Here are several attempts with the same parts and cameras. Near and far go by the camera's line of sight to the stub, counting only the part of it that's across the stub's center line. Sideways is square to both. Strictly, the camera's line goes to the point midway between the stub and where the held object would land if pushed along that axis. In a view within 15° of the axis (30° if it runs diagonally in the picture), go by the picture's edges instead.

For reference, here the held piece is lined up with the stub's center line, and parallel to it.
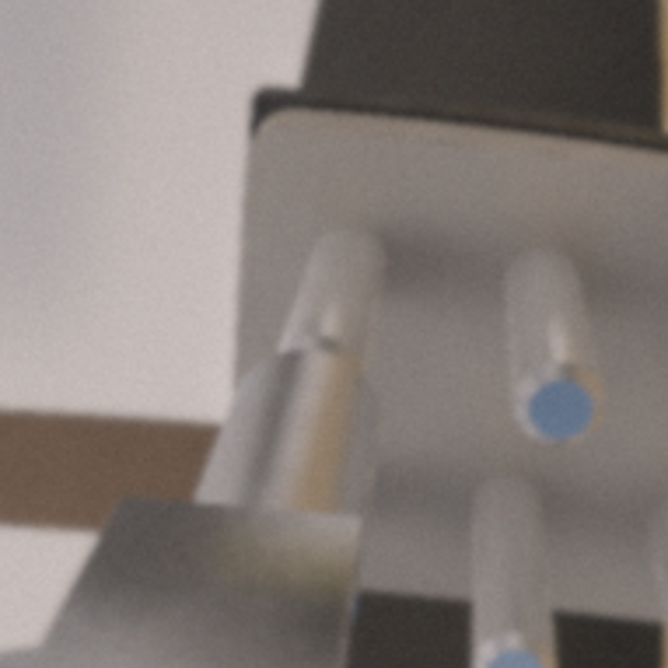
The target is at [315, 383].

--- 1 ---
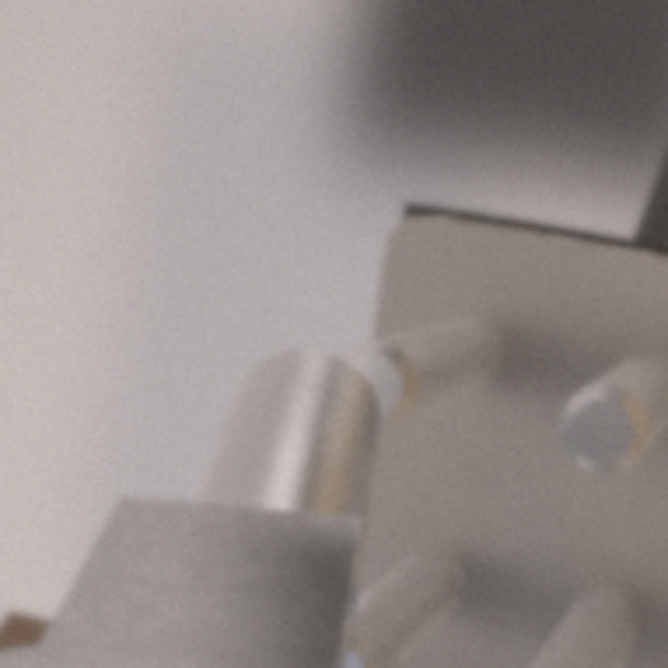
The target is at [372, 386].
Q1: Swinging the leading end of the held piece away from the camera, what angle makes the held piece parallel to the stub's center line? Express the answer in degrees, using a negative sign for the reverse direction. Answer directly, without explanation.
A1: -8
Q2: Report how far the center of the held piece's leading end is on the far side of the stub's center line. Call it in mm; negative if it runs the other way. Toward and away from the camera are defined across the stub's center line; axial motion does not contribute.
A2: 1.9
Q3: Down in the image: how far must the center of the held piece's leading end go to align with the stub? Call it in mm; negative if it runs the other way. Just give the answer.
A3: -1.0
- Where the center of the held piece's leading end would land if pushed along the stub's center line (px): [363, 396]
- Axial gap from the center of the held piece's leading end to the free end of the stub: 23.7 mm

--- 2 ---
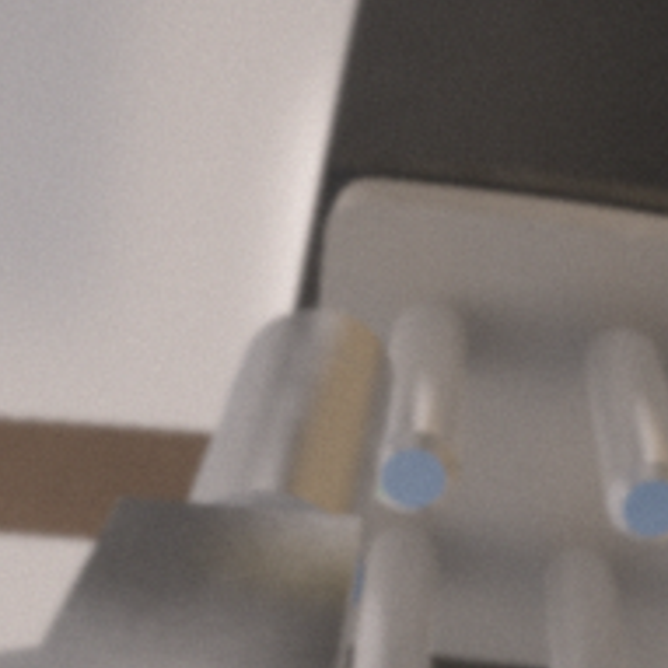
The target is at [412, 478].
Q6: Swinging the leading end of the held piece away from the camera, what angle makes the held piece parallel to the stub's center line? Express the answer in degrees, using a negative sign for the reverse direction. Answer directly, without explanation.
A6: 4
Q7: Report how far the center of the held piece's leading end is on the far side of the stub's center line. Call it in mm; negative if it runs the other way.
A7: -15.8
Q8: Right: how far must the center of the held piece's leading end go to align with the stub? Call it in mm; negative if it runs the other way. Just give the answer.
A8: 15.3
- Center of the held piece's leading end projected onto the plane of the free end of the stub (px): [324, 356]
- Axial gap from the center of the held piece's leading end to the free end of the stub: 7.9 mm

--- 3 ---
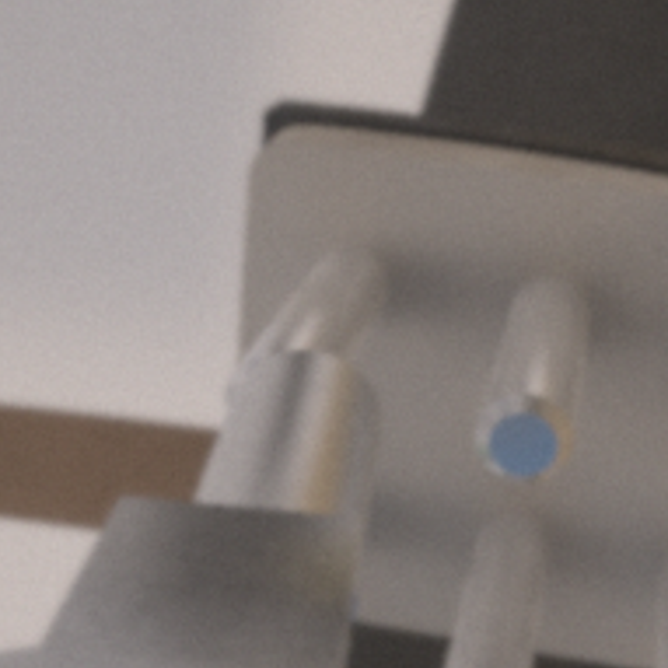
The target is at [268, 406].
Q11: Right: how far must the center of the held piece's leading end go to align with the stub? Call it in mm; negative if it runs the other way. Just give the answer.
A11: -5.2
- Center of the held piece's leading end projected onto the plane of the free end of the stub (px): [311, 410]
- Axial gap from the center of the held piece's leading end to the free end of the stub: 3.1 mm

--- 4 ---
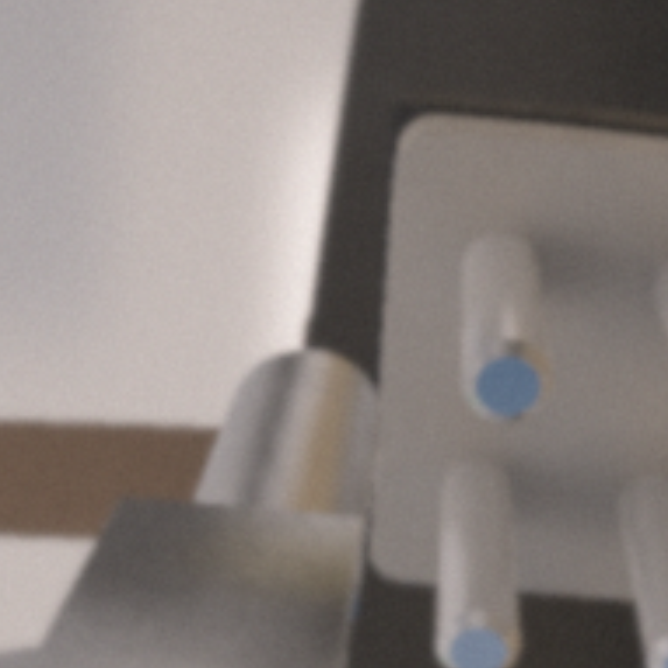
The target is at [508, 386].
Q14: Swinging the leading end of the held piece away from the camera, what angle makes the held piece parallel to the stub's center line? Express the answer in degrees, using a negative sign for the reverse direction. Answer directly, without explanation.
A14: 0
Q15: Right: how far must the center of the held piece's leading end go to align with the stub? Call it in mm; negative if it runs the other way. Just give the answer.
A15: 26.9
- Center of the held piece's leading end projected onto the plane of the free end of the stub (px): [317, 375]
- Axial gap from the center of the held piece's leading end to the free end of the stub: 15.4 mm
